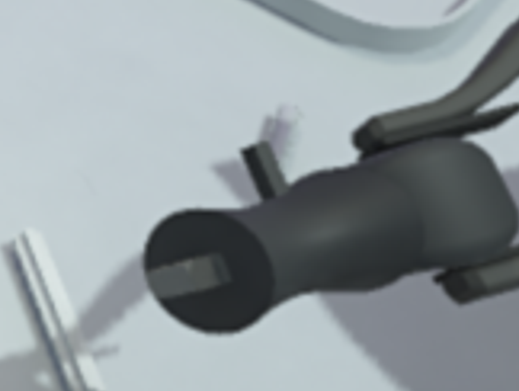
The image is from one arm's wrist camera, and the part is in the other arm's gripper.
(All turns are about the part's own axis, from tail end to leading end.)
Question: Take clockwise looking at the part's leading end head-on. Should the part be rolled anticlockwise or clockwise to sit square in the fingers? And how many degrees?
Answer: anticlockwise, 12.5°
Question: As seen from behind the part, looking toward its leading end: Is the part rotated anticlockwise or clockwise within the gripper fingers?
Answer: anticlockwise
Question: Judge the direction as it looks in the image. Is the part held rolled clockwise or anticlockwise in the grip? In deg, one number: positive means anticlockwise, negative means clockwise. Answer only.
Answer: -12.5
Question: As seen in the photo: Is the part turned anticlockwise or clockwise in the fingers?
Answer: clockwise
